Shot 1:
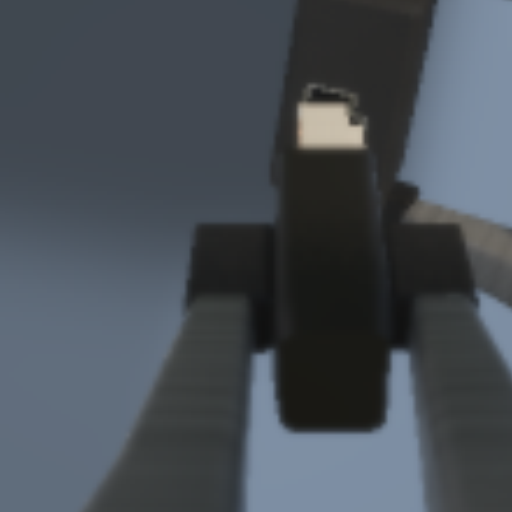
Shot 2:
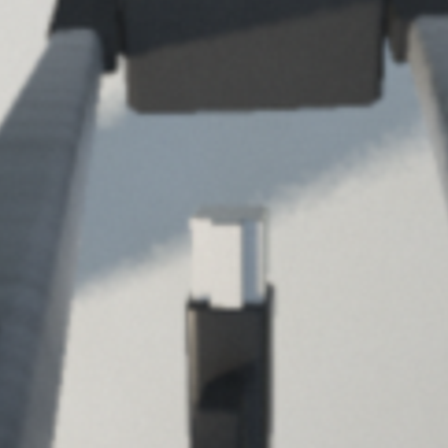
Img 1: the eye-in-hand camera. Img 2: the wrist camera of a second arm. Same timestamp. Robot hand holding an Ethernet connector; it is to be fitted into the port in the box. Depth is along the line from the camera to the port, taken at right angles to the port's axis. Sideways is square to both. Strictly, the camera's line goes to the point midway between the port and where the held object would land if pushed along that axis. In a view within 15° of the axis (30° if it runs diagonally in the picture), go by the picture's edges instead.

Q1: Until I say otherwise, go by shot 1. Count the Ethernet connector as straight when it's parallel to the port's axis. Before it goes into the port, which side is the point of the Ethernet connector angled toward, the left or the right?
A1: It's angled toward the left.
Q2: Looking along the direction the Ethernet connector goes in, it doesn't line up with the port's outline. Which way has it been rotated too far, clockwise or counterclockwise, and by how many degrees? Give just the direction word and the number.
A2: counterclockwise 9
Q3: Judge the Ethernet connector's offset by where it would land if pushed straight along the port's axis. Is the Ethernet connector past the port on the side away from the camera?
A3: No
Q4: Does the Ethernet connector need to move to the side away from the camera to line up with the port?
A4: Yes
